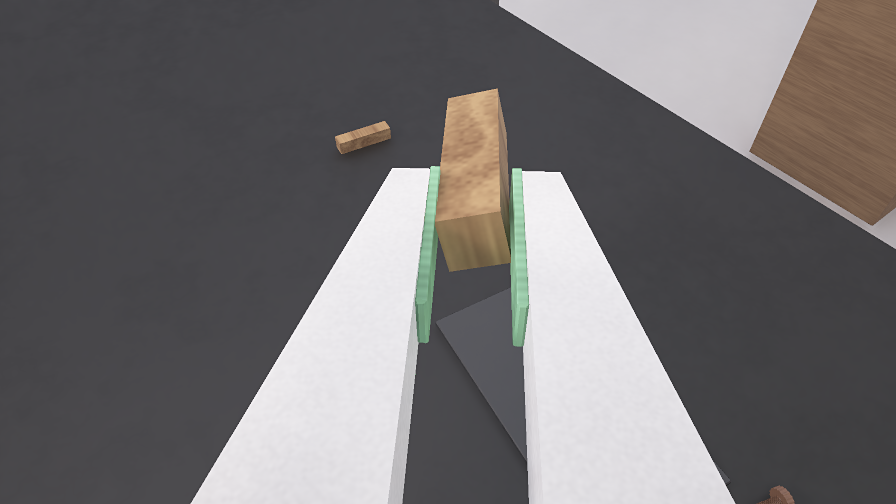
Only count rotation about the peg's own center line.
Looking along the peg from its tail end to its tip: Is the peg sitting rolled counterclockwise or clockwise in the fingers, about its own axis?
Counterclockwise
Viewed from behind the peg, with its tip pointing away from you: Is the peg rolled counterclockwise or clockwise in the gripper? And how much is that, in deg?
Counterclockwise, 13.4°
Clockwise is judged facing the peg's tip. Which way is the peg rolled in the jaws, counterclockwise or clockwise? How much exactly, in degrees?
Clockwise, 13.4°
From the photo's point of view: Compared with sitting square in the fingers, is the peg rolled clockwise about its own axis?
No
